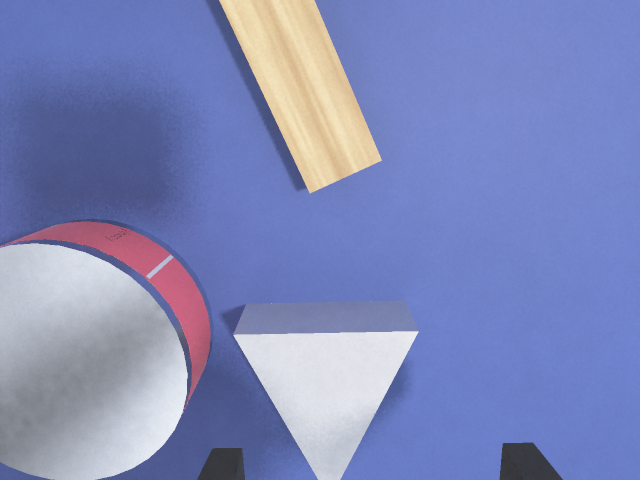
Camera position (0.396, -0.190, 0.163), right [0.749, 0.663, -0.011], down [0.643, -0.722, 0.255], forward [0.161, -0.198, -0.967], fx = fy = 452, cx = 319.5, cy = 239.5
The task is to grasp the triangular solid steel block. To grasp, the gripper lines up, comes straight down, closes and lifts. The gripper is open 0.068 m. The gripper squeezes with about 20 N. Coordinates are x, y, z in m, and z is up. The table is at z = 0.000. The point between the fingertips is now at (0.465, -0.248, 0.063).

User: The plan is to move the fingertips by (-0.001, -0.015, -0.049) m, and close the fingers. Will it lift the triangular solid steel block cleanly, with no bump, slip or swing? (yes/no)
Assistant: yes
